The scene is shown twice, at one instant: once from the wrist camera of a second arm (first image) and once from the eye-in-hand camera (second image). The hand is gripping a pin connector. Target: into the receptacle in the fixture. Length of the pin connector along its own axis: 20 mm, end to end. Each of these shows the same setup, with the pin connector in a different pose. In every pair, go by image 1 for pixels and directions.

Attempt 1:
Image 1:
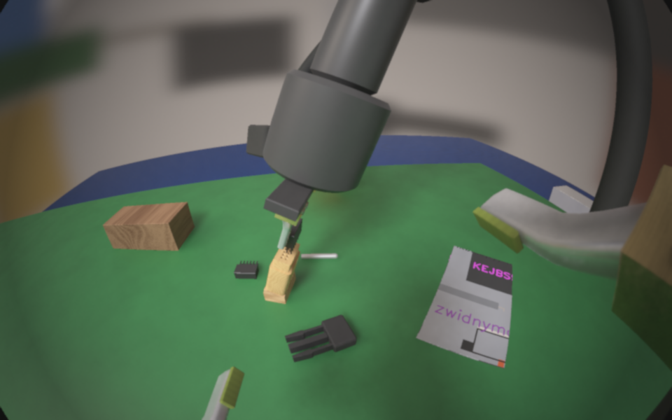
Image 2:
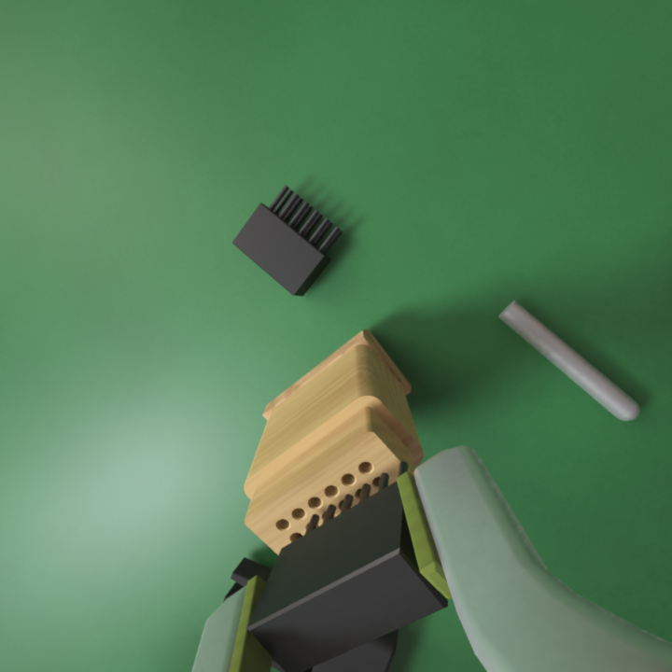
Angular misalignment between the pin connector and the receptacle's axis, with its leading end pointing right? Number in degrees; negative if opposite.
9

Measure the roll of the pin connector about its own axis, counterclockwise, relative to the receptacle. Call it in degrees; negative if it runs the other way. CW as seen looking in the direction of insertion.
0

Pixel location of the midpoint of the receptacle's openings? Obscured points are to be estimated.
(287, 251)

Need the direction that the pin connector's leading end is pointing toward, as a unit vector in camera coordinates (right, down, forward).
[-0.15, 0.80, 0.57]

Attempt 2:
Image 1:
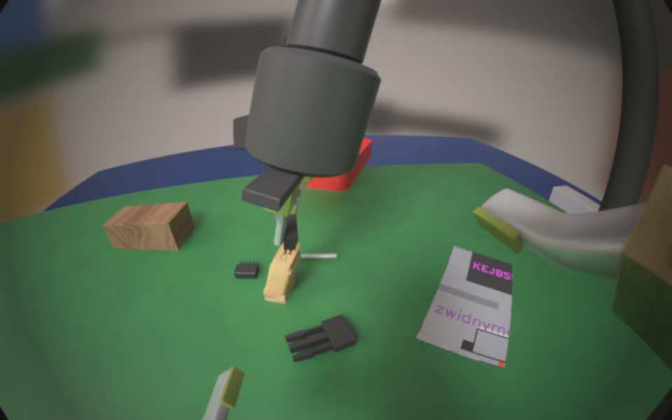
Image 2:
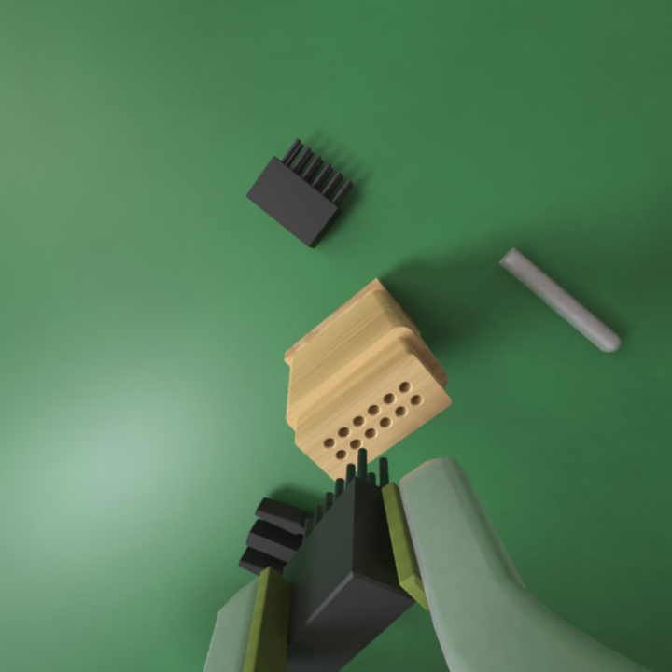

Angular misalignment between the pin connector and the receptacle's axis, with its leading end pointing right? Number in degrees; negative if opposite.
1

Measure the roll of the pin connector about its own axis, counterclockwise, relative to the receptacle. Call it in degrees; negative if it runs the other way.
23

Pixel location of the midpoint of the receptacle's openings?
(287, 251)

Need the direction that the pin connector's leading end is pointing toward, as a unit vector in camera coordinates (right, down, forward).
[-0.28, 0.72, 0.63]

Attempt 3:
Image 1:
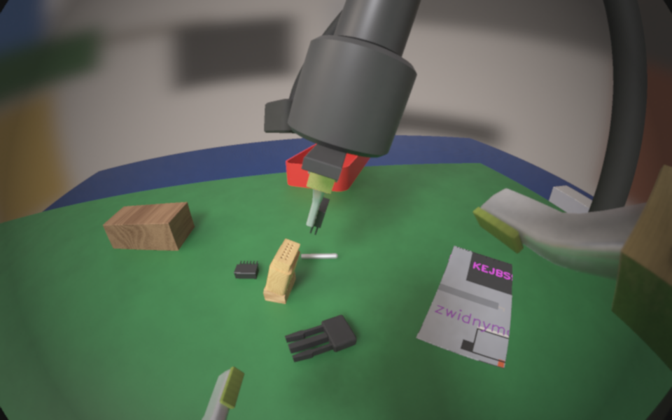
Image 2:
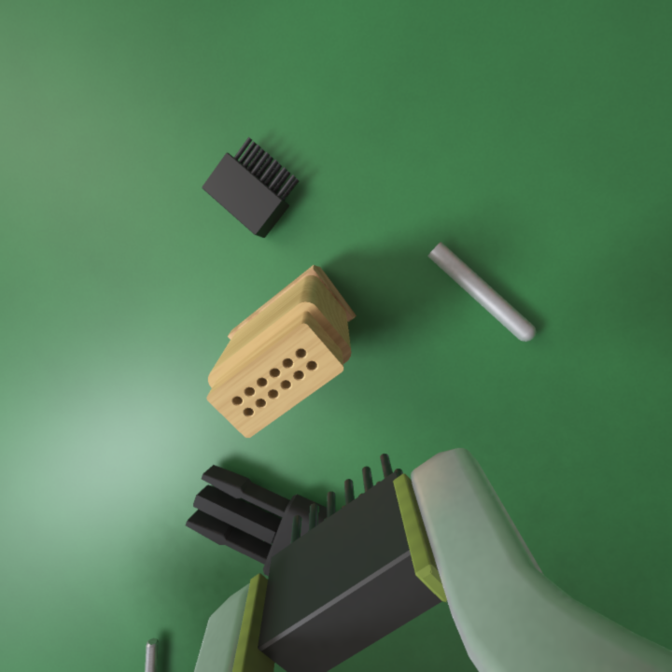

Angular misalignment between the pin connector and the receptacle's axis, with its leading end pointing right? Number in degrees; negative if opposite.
2

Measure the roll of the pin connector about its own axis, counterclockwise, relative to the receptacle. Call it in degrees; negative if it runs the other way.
2

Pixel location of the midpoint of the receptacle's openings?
(287, 251)

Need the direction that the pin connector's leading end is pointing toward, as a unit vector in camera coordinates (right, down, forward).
[-0.29, 0.84, 0.46]

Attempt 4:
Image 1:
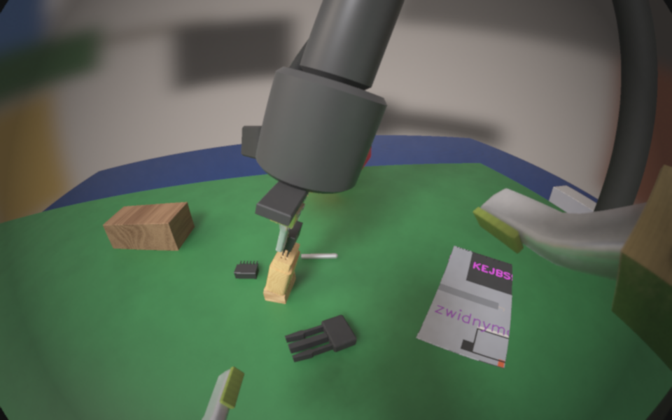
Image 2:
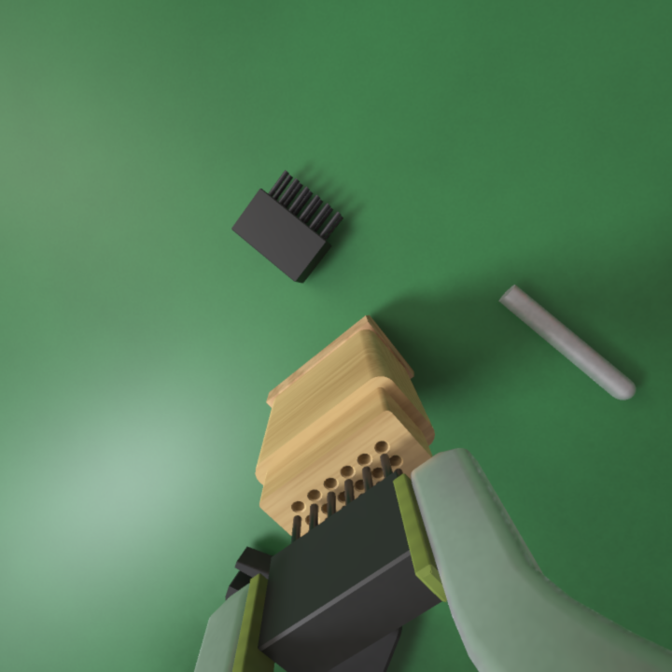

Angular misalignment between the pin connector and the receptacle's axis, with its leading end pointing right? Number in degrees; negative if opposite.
0

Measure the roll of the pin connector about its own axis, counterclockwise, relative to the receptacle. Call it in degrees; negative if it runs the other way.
0

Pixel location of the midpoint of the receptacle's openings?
(287, 251)

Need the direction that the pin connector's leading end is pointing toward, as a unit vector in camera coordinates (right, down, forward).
[-0.31, 0.82, 0.49]

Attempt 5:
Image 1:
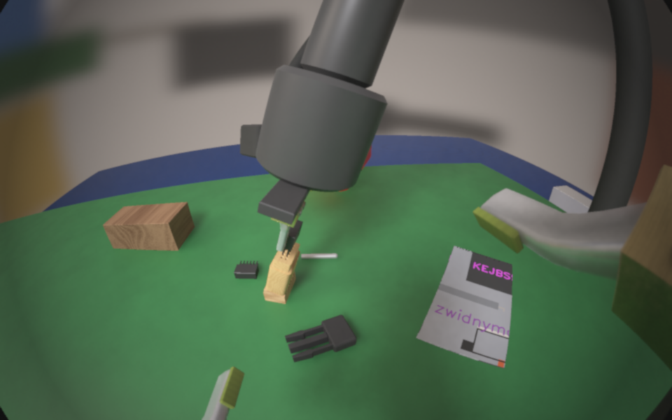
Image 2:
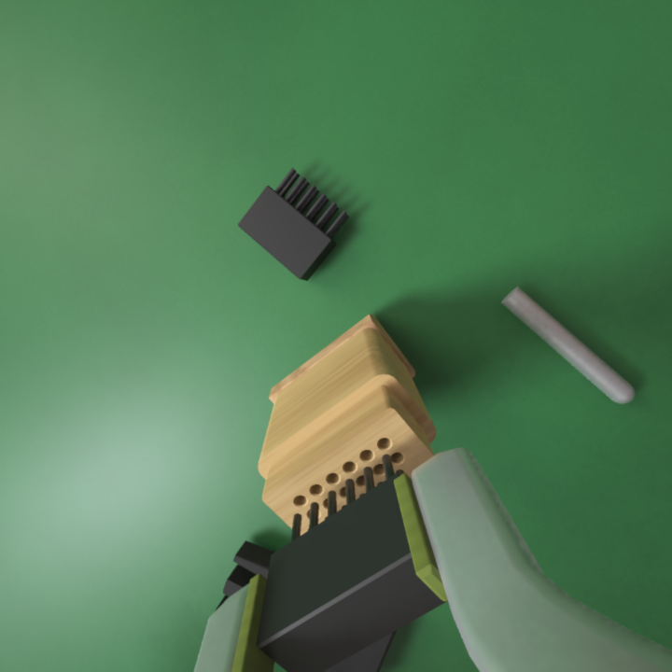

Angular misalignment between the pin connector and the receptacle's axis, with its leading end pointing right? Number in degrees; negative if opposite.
0

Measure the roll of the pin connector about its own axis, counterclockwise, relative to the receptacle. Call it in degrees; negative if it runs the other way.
0

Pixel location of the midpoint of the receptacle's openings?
(287, 251)

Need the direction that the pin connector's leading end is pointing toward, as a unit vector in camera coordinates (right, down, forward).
[-0.31, 0.81, 0.49]
